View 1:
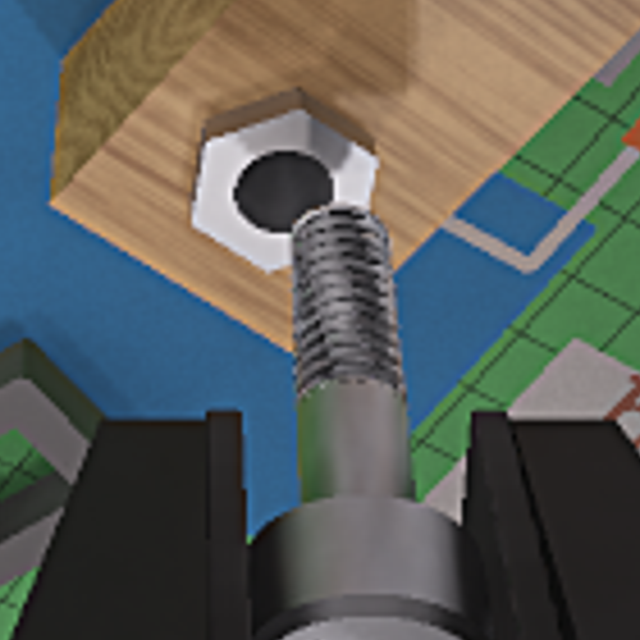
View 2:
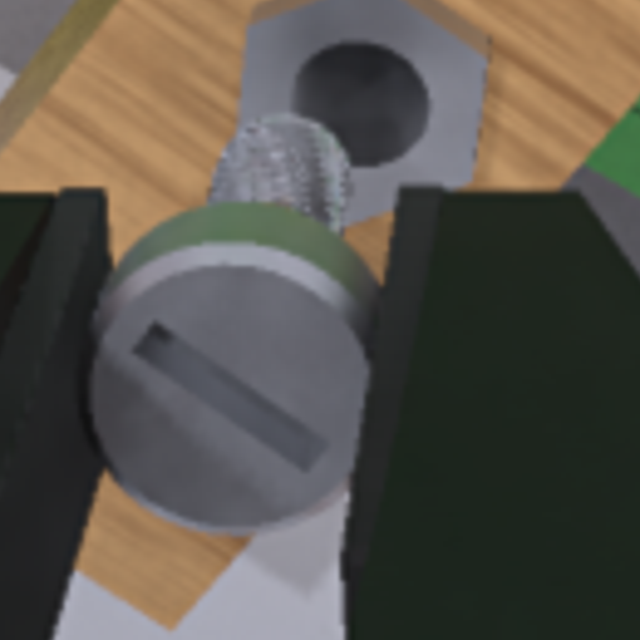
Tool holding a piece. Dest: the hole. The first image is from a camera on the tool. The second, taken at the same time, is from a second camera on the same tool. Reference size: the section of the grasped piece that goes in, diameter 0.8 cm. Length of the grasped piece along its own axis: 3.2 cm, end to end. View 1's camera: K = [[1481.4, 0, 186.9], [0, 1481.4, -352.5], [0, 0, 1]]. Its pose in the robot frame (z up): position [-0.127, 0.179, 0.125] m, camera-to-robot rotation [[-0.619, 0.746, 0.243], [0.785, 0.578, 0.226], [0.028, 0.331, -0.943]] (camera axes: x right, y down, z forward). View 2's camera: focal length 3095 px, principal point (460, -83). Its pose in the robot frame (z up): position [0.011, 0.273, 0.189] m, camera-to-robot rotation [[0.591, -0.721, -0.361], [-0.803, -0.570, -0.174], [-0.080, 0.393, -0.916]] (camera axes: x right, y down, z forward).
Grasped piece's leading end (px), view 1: (339, 236)
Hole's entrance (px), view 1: (284, 192)
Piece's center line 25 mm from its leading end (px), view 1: (361, 557)
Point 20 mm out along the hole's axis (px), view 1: (309, 384)
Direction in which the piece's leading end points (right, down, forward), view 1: [0.03, -0.47, 0.88]
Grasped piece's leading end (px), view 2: (284, 176)
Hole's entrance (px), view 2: (360, 104)
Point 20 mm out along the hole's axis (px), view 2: (319, 271)
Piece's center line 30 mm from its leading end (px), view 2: (235, 378)
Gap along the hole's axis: 6.8 mm
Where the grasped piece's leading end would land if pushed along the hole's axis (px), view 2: (299, 123)
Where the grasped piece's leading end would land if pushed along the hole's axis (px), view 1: (329, 178)
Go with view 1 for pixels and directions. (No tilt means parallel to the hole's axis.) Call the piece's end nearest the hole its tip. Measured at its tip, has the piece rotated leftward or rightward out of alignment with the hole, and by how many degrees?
Rightward, 5°
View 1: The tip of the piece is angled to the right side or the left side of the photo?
It is angled to the right side.
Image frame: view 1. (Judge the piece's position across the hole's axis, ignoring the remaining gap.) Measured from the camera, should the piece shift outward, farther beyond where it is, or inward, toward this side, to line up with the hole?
Outward
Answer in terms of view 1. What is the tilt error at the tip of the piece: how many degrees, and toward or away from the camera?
8° toward the camera
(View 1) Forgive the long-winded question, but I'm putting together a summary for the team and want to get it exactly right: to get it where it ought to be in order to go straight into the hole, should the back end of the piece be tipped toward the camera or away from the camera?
Toward
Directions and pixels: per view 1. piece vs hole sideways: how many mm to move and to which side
3.9 mm, left
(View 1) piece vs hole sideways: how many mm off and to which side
3.9 mm, right
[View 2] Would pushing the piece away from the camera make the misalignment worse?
Yes
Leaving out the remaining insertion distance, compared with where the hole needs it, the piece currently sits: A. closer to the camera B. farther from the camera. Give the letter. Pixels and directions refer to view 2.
B
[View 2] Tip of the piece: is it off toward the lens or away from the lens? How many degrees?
Away from the lens, 9°
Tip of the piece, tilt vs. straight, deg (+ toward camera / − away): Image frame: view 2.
-9°
